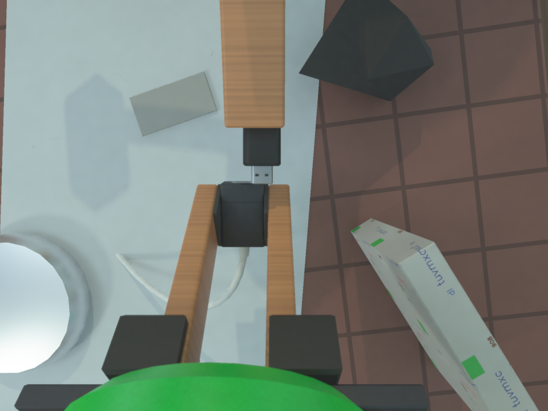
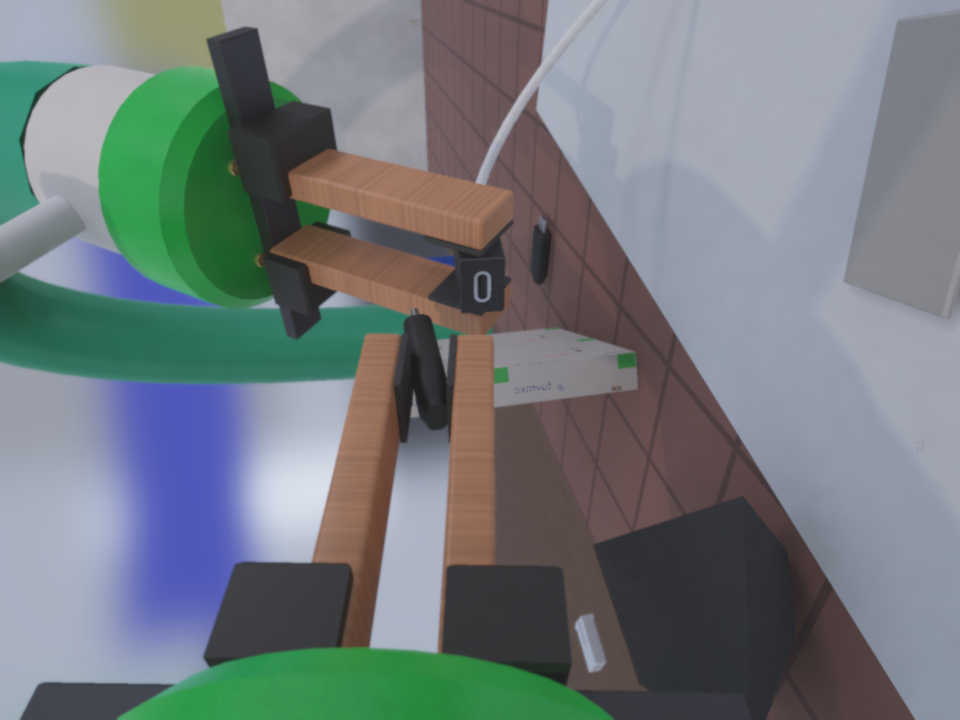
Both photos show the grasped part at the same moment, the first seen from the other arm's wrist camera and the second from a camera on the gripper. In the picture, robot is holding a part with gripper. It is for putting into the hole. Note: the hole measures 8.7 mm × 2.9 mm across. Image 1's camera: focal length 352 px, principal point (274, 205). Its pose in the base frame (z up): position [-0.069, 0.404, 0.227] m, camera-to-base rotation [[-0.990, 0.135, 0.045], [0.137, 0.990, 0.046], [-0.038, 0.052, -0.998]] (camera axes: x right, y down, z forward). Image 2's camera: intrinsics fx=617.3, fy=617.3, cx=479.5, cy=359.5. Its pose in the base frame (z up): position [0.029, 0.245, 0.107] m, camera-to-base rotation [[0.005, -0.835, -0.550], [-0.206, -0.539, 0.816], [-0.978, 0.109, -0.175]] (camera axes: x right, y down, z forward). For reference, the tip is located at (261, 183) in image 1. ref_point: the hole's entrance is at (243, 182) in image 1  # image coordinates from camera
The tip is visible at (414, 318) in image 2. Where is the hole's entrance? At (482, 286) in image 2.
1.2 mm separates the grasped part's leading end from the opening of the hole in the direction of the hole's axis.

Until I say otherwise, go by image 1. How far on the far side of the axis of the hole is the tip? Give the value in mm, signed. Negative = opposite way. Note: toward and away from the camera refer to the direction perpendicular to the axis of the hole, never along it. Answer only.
-20.4

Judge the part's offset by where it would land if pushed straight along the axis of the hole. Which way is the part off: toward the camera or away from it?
Toward the camera, 20.4 mm.

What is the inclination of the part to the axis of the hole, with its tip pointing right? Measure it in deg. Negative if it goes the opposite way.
0

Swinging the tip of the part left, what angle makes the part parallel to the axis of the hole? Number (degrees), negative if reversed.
0

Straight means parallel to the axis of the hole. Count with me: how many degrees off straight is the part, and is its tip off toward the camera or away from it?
6 degrees, toward the camera.

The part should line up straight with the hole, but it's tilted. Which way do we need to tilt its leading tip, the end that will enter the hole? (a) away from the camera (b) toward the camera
a

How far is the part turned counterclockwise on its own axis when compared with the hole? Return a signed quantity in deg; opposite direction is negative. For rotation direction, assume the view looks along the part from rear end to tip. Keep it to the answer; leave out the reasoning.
-1

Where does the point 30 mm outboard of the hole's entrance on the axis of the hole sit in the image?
(242, 112)

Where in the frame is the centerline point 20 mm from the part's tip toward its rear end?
(261, 131)

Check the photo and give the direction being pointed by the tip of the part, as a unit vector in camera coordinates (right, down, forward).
[0.00, 1.00, 0.04]

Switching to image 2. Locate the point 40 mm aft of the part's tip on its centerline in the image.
(437, 417)

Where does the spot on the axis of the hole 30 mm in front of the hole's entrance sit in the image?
(495, 355)

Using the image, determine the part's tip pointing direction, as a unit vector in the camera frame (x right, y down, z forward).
[-0.21, -0.65, 0.73]

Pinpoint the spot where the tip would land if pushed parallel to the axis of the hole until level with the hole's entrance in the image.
(414, 316)

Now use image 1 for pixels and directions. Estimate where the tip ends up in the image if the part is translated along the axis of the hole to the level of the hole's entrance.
(261, 187)
